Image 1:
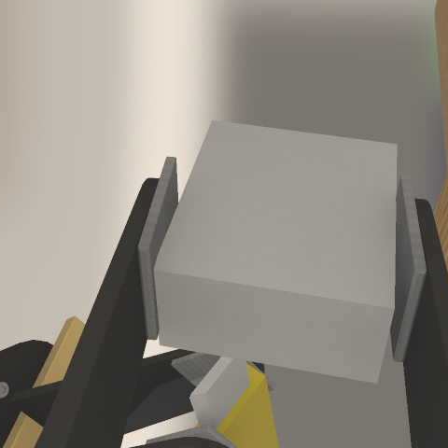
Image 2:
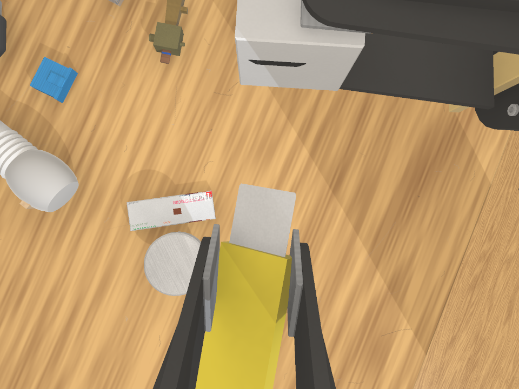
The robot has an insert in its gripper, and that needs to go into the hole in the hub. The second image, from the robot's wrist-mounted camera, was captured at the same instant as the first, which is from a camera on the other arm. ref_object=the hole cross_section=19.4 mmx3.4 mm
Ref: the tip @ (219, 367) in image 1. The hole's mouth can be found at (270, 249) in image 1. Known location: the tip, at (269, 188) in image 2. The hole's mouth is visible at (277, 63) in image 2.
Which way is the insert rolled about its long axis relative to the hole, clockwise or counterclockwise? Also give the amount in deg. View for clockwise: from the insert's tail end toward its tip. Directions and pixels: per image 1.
27° counterclockwise
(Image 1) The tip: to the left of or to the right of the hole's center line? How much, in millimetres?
11 mm left
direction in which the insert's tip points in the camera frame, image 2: [0.18, -0.98, -0.01]
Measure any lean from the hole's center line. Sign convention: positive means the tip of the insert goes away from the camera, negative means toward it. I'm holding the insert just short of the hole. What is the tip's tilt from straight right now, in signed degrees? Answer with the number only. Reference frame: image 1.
-5
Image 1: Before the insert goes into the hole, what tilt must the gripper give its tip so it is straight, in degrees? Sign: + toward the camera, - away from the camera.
-5°
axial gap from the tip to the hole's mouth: 44 mm
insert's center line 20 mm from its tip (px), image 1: (230, 405)
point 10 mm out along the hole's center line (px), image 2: (275, 92)
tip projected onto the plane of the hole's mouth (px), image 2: (277, 48)
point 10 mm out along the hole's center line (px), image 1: (269, 283)
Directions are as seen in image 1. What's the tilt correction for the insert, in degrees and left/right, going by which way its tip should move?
7° right
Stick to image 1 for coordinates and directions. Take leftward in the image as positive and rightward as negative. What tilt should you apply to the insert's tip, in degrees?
-7°
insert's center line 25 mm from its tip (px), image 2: (254, 270)
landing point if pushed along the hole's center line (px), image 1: (217, 239)
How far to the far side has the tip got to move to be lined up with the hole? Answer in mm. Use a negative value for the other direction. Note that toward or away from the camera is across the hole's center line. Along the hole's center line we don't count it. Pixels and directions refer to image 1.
-2
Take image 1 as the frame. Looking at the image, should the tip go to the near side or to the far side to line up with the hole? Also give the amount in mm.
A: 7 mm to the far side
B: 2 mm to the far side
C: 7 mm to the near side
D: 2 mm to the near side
D
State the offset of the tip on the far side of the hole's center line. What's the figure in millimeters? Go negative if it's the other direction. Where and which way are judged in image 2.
-11
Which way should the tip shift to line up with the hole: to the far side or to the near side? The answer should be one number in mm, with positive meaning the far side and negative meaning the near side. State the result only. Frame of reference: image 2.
11
